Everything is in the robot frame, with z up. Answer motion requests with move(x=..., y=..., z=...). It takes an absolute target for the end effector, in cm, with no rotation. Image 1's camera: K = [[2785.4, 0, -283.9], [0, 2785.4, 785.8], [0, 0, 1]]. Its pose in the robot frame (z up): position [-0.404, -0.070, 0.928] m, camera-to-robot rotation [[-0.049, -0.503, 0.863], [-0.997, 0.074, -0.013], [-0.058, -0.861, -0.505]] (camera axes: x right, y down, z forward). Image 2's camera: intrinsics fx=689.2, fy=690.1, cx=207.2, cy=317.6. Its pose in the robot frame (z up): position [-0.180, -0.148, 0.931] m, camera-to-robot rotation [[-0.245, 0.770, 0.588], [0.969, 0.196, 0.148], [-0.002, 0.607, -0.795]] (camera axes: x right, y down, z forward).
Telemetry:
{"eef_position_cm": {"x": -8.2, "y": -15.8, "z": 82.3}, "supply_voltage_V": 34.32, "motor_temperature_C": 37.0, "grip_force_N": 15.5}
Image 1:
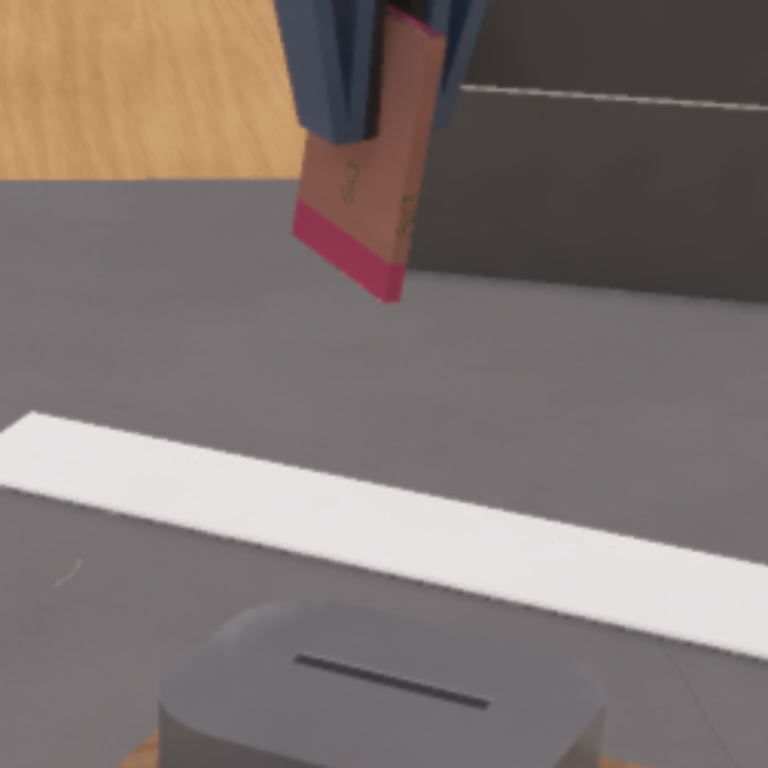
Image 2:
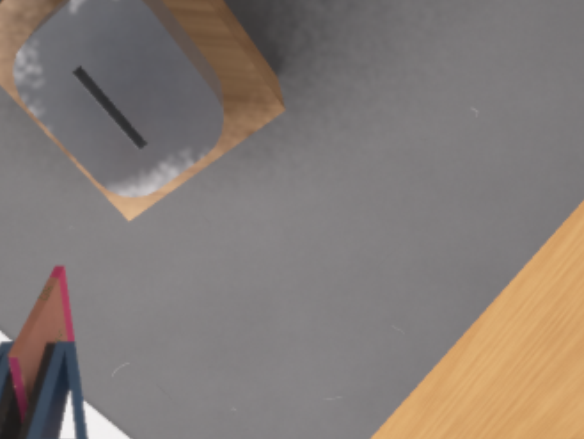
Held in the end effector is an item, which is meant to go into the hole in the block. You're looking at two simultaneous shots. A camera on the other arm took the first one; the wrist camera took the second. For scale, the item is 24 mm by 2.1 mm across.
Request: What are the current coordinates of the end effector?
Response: {"x": -8.2, "y": -15.8, "z": 82.3}
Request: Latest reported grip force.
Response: 15.5 N
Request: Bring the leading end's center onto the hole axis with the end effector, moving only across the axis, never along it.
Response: move(x=-11.5, y=-15.8, z=82.3)
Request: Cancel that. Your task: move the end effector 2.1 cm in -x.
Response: move(x=-10.3, y=-15.8, z=82.3)
